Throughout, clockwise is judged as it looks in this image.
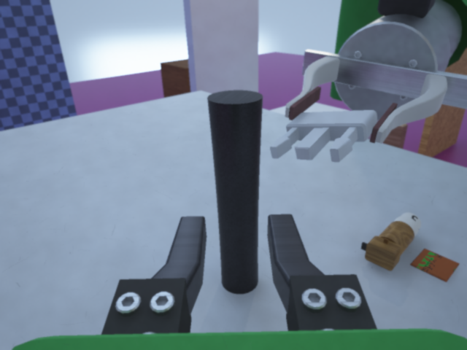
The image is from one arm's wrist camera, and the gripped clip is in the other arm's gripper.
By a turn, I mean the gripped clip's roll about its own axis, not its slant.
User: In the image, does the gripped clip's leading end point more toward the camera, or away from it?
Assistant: Toward

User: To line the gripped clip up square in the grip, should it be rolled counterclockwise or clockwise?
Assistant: Clockwise
